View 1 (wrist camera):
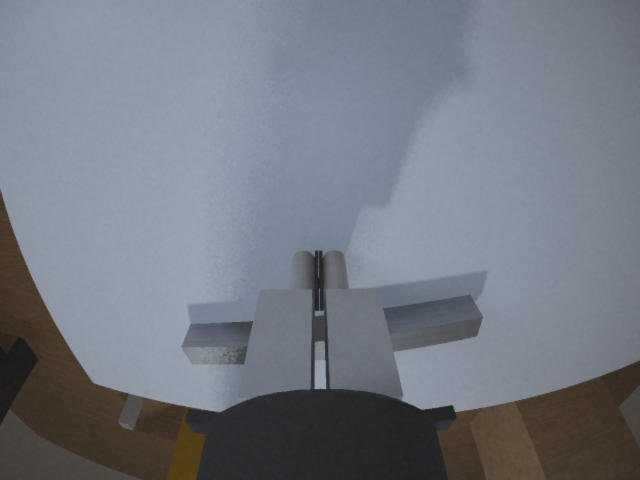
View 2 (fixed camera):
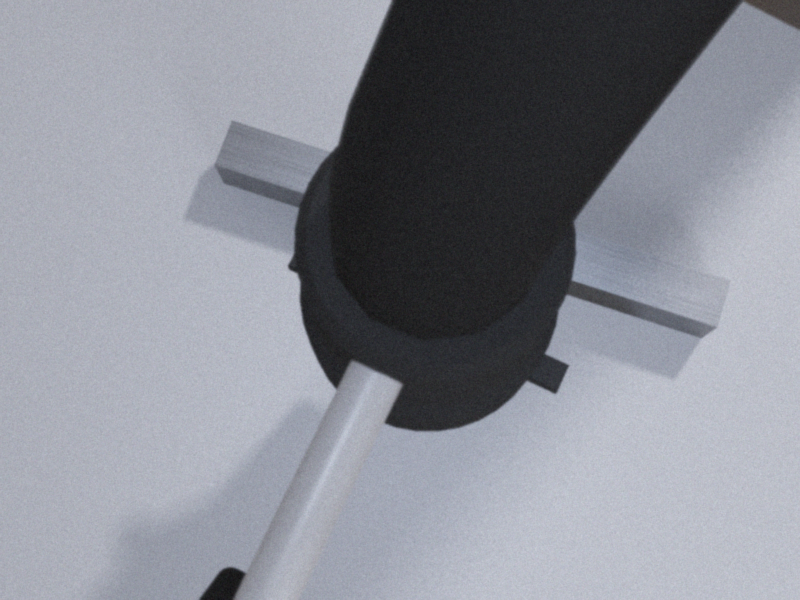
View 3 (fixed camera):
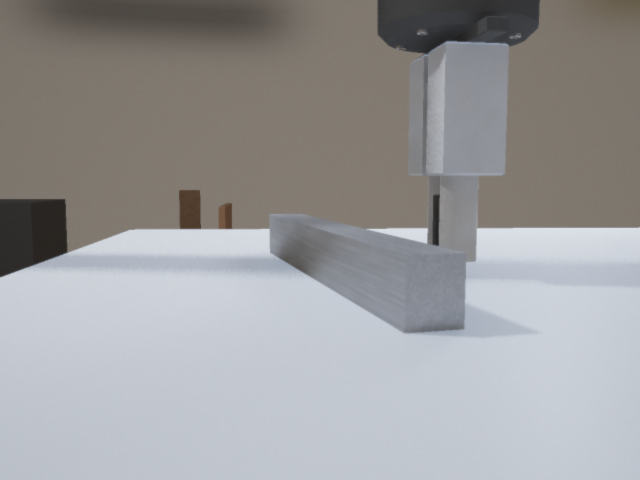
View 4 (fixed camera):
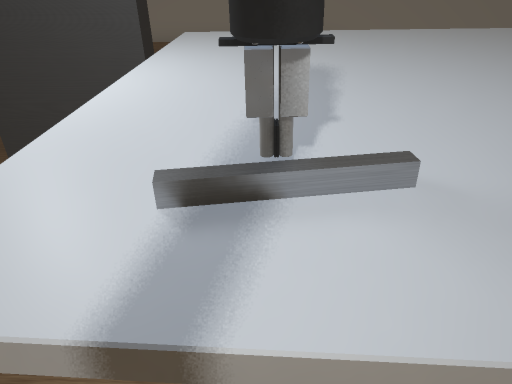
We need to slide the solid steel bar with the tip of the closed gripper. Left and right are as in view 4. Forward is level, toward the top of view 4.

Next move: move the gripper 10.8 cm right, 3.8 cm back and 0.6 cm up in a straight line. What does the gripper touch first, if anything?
The solid steel bar
